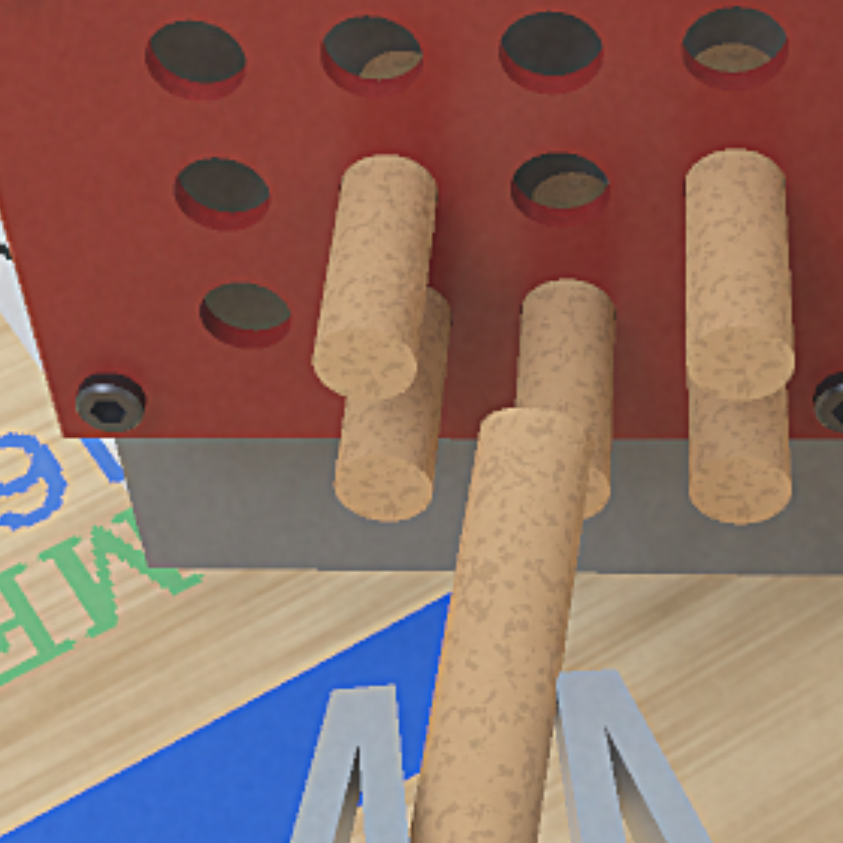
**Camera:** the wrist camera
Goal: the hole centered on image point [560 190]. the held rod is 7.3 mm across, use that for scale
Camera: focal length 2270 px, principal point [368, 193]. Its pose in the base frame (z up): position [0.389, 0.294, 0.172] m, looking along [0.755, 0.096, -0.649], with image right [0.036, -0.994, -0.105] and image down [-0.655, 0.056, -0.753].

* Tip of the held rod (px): [536, 437]
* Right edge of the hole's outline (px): [610, 193]
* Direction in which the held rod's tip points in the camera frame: [0.18, -0.80, 0.57]
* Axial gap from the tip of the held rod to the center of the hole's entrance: 29.5 mm
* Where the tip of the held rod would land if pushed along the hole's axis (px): [554, 140]
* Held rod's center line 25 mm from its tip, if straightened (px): [516, 770]
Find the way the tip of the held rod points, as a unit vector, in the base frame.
[0.96, -0.17, 0.21]
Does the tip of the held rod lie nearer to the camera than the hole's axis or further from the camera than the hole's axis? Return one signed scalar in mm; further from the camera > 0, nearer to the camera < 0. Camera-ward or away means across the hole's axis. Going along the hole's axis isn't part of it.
-4.8
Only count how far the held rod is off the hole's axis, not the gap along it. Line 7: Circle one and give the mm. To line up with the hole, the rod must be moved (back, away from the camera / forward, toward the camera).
Back, away from the camera, 4.8 mm
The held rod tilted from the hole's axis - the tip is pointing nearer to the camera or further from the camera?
Nearer
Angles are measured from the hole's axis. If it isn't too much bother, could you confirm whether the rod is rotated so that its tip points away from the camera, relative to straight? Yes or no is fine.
No
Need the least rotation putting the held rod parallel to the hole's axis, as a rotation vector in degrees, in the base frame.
[1, 12, 6]
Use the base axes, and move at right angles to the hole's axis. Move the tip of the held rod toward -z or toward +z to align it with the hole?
-z
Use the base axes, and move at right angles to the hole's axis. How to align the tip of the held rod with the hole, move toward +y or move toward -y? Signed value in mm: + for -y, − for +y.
0.1
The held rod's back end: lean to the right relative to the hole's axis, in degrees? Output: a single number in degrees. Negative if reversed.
-5
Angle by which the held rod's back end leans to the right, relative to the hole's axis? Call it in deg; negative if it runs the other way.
-5
